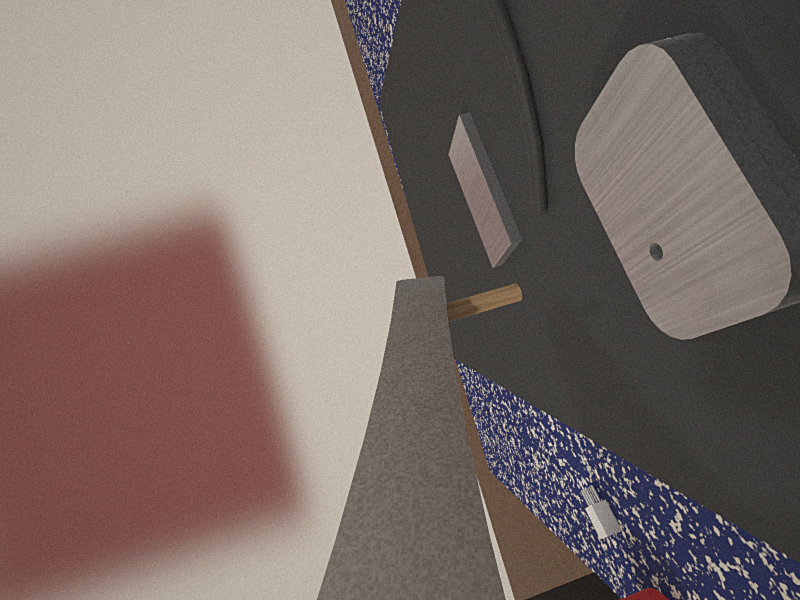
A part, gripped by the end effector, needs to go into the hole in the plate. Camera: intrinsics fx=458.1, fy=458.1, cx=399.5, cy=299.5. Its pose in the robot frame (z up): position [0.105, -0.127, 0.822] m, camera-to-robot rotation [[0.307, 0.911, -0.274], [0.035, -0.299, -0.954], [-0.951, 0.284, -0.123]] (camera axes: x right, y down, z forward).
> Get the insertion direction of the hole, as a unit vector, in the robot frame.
[0.00, 0.00, -1.00]

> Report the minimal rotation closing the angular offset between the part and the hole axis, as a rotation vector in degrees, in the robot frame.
[1, 0, 0]

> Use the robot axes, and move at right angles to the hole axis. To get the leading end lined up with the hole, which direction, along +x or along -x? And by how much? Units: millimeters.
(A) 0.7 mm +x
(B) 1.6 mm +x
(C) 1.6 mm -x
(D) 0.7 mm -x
A

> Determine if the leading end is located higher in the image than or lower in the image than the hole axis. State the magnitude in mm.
0.6 mm higher

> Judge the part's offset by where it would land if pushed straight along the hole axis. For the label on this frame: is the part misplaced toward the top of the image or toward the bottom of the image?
Top

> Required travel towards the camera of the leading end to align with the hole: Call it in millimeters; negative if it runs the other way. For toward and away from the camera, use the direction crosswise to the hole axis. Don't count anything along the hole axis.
0.6
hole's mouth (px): (656, 252)
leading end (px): (517, 292)
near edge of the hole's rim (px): (662, 250)
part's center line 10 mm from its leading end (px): (482, 302)
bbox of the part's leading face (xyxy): [513, 283, 522, 300]
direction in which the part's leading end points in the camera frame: [0.95, -0.27, 0.13]

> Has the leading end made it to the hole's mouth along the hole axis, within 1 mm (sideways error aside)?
no
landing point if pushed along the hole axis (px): (653, 250)
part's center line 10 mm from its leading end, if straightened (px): (482, 302)
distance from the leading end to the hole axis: 0.8 mm
